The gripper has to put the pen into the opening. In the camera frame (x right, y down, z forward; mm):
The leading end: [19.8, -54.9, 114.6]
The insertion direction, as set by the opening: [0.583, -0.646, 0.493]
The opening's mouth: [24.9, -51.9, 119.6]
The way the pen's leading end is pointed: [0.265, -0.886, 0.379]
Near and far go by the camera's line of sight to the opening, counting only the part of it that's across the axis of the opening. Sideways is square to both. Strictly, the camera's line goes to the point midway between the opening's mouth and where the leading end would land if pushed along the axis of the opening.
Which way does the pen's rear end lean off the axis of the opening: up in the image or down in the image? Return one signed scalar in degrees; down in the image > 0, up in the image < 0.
23.9

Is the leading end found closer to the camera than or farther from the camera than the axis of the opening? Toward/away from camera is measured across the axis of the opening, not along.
closer

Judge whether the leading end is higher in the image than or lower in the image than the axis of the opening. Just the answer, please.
higher

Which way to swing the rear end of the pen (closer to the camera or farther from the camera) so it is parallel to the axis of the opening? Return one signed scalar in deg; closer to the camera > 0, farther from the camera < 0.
-1.2
